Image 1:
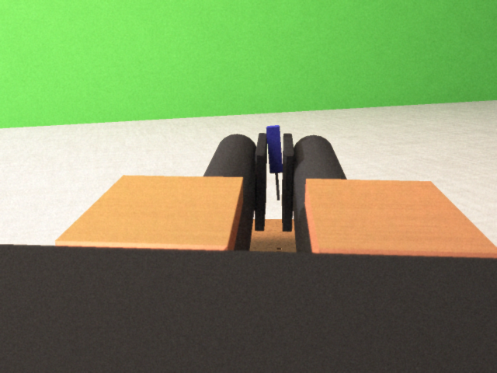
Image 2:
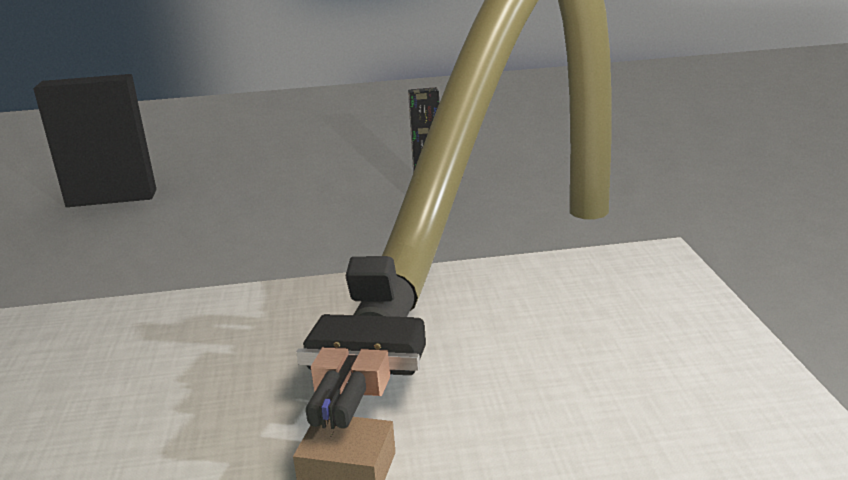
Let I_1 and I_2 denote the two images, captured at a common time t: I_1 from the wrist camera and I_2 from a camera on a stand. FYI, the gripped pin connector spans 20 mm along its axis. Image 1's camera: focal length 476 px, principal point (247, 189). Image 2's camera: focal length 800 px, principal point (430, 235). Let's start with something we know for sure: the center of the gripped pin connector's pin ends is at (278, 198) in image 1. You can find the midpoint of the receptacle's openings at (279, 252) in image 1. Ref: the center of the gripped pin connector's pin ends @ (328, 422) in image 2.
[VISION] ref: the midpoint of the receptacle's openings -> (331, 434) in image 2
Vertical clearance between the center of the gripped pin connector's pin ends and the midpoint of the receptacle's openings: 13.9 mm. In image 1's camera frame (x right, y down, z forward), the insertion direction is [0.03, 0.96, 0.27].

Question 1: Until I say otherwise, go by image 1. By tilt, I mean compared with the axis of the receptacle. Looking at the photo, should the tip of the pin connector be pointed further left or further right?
It should be pointed further left.
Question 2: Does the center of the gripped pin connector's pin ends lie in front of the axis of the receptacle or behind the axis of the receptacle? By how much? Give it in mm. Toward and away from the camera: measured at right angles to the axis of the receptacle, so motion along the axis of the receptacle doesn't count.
Behind, 4.4 mm
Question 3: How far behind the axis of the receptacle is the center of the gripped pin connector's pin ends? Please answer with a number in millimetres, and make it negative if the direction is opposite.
+4.4
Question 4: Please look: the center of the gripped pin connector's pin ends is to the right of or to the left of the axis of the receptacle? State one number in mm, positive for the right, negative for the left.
0.0
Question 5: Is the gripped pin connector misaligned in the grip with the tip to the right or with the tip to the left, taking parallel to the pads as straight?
Right
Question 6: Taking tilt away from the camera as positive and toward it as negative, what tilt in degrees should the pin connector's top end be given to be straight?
-7°
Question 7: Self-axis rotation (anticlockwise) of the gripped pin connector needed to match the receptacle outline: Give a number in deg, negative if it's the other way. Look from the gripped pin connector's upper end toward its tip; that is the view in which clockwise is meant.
-2
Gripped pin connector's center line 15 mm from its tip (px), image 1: (274, 143)
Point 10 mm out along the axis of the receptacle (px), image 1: (278, 217)
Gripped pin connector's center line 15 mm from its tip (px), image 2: (326, 408)
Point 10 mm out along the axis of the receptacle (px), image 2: (330, 423)
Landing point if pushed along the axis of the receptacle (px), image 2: (330, 438)
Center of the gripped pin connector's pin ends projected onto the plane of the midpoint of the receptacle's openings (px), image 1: (278, 245)
